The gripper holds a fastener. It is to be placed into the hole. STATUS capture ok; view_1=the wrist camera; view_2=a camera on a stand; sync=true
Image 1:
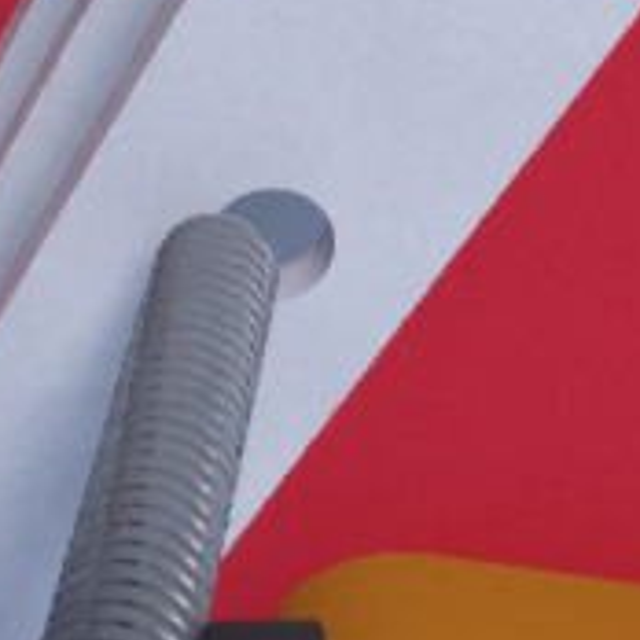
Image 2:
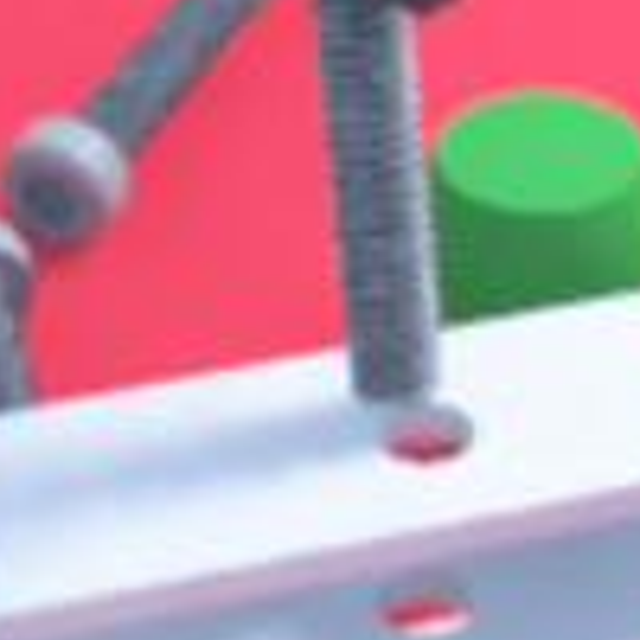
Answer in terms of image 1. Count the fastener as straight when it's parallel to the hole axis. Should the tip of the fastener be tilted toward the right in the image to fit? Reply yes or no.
no

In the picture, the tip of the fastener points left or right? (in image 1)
right

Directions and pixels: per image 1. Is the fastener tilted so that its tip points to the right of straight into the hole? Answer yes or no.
yes

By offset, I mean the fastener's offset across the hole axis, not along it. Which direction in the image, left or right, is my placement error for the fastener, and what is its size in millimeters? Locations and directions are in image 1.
Left, 5 mm

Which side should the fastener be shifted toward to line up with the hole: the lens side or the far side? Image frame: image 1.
the far side

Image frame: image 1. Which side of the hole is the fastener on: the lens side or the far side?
the lens side

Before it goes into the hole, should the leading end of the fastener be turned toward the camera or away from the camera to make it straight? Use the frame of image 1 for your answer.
toward
